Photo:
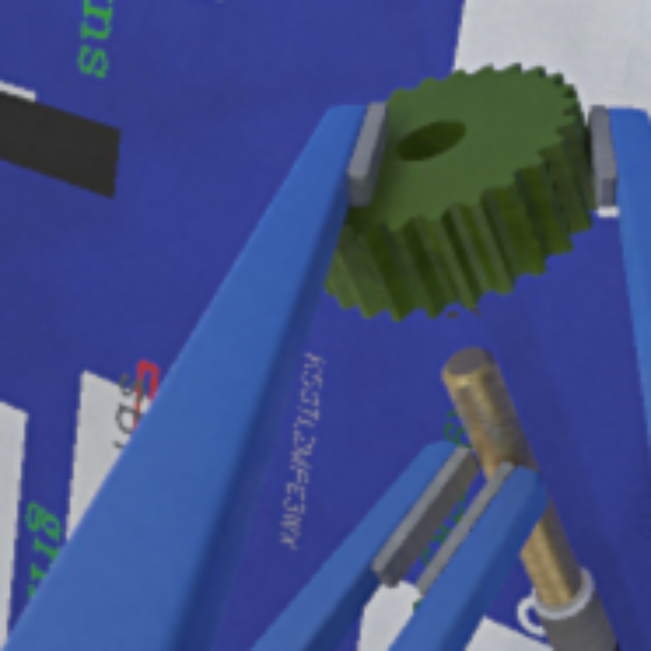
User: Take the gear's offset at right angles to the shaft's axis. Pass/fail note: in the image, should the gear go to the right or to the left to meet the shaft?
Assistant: To the left
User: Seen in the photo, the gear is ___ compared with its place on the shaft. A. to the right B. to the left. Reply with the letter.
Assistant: A
